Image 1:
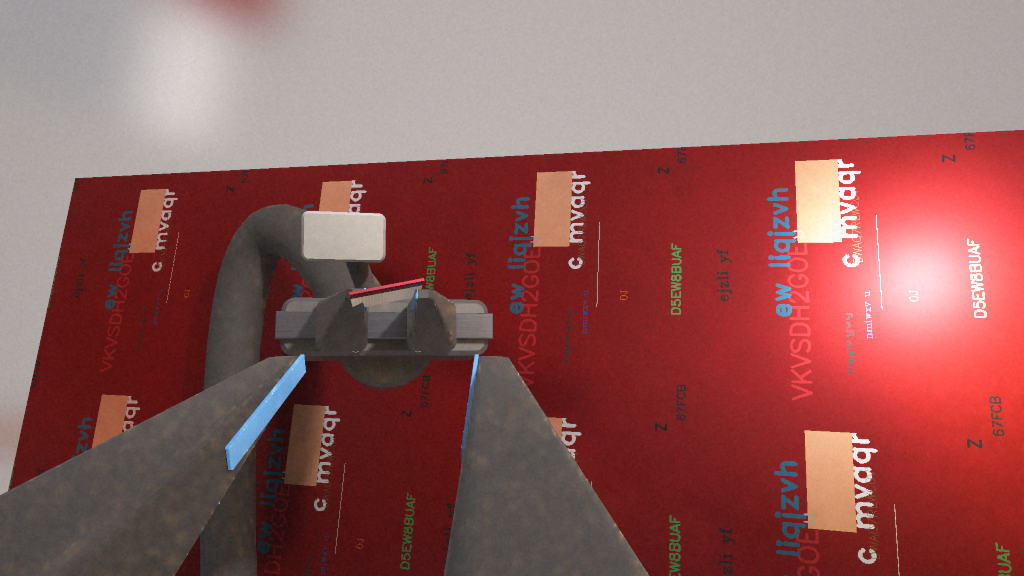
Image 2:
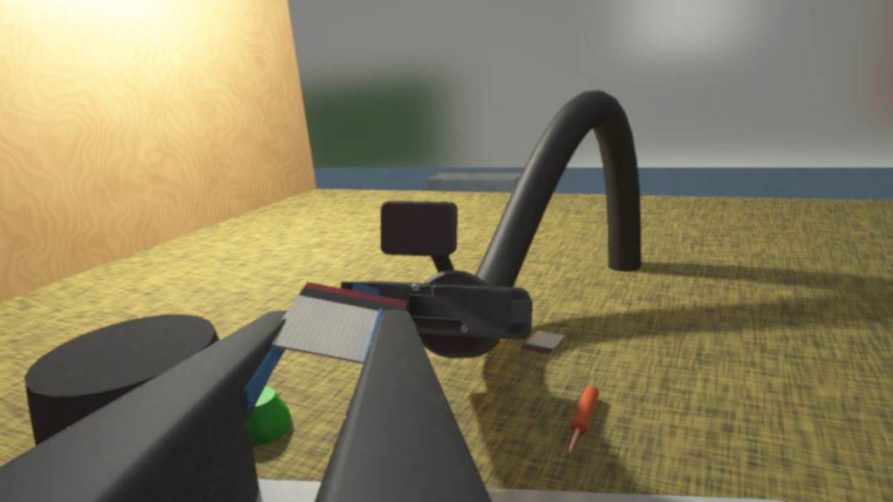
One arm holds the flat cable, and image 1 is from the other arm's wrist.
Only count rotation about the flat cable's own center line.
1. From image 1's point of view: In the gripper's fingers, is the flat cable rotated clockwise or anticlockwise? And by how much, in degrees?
anticlockwise, 12°
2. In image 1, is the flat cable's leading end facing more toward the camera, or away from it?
toward
